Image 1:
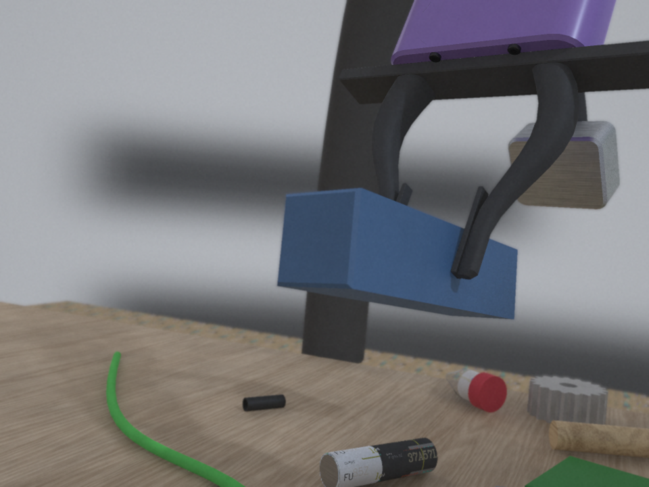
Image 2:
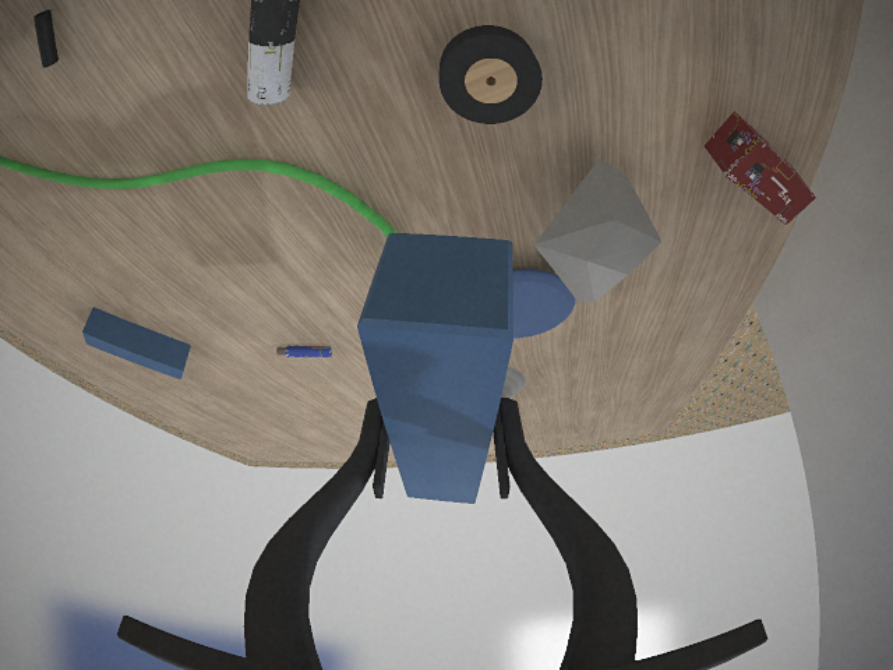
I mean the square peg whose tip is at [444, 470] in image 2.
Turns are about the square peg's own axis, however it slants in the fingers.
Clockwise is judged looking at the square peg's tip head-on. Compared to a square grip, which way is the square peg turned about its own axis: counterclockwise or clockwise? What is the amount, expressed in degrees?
counterclockwise, 6°

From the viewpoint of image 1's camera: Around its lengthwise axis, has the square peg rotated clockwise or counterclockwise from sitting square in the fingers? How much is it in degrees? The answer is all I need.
counterclockwise, 6°

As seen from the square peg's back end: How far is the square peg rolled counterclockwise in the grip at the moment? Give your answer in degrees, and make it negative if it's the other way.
-6
